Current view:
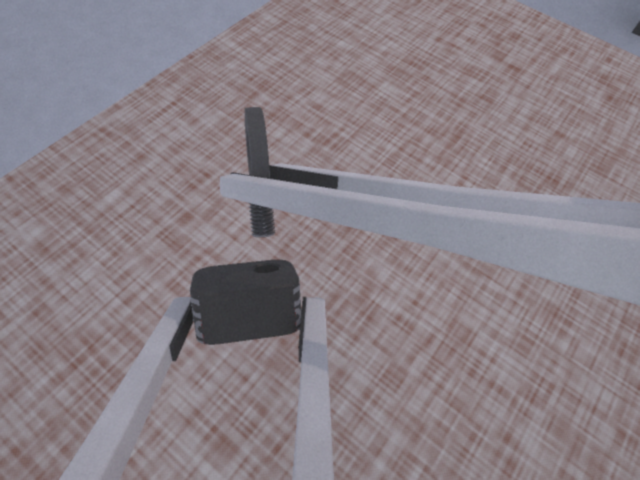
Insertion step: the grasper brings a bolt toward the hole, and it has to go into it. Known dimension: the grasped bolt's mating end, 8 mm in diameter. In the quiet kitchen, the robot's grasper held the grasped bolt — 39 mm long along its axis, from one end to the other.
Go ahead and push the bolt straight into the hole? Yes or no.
Yes. It's lined up and straight, so push it straight in.
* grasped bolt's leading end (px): [263, 234]
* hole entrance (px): [266, 267]
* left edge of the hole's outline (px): [252, 269]
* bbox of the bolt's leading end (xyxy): [251, 231, 275, 237]
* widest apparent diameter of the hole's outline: 27 px
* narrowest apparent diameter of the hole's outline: 9 px
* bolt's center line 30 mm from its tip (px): [255, 138]
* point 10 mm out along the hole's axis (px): [263, 238]
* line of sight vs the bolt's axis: 76°
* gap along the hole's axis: 11 mm
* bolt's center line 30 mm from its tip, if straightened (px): [255, 138]
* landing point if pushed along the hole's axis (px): [266, 267]
